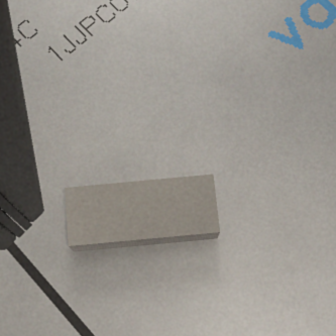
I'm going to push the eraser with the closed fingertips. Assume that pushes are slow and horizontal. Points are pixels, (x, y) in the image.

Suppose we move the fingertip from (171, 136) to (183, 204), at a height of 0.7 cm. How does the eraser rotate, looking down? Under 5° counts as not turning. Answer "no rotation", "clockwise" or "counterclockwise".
clockwise
